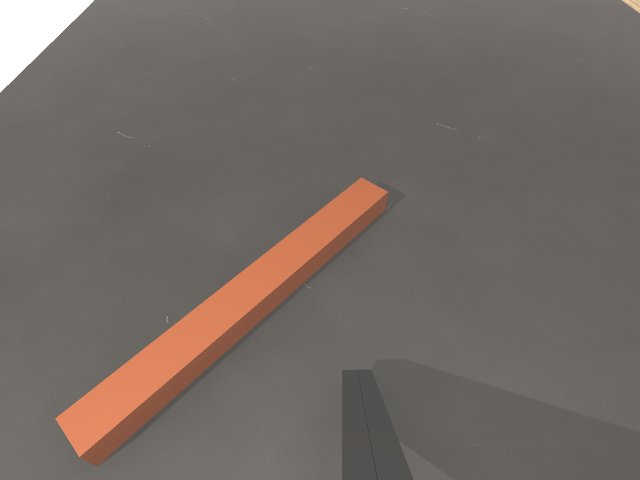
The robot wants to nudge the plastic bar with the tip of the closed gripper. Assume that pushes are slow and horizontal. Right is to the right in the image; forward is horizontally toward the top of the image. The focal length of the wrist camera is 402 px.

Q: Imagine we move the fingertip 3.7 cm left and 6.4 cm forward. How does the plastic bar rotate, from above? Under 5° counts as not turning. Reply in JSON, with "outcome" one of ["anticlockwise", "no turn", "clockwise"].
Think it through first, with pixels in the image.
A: The push goes from (356, 387) to (267, 250).
In the image, it goes mostly up.
The center of mass is at (258, 290).
The push's line passes right of the center of mass.
Pushing up, right of the center of mass, turns it counterclockwise.
Answer: {"outcome": "anticlockwise"}

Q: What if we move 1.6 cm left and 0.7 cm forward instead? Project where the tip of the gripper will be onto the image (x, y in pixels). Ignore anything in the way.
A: (312, 367)
